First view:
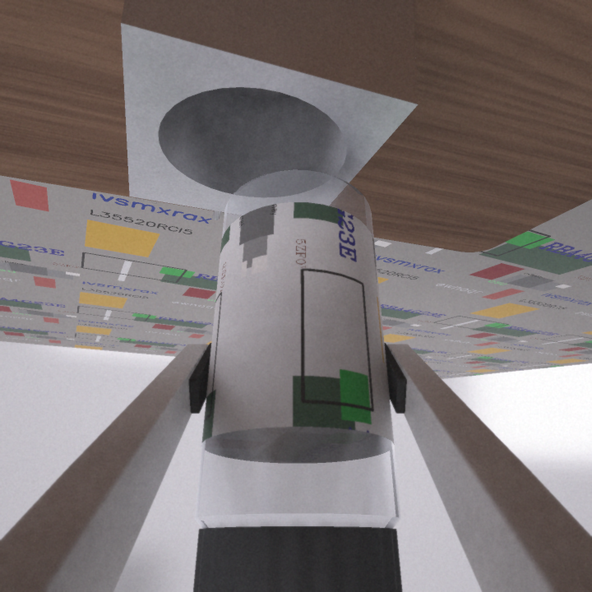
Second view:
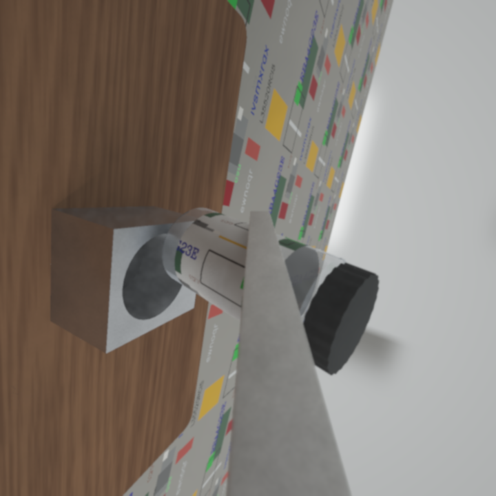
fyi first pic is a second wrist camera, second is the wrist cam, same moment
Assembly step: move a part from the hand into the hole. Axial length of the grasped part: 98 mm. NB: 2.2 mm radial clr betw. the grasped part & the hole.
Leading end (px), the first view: (297, 217)
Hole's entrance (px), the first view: (254, 153)
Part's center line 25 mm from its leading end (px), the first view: (297, 288)
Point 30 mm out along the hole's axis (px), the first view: (247, 259)
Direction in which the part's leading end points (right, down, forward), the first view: [0.00, -0.88, 0.47]
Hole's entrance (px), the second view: (158, 277)
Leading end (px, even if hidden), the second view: (193, 244)
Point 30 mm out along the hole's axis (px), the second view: (203, 294)
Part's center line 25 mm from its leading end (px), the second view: (223, 259)
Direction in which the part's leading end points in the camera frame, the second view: [-0.75, -0.32, 0.58]
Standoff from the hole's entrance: 7.9 mm
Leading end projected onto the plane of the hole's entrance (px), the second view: (182, 241)
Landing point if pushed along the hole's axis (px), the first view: (298, 194)
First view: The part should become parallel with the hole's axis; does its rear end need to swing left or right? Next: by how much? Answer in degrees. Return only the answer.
1° left
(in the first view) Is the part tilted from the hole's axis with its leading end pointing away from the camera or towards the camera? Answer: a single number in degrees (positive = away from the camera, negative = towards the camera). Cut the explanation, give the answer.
13
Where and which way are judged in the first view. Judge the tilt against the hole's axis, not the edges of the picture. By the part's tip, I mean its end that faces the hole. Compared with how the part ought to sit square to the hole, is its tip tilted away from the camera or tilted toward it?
Away from the camera
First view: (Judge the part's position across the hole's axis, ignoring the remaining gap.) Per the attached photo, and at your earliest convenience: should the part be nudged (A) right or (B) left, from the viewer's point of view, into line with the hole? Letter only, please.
B
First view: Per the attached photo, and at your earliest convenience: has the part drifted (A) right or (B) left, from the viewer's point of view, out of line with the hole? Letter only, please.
A
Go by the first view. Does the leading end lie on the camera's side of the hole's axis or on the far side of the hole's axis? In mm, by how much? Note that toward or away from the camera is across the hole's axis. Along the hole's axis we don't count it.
21.3 mm to the far side
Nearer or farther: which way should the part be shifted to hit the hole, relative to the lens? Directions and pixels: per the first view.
Nearer
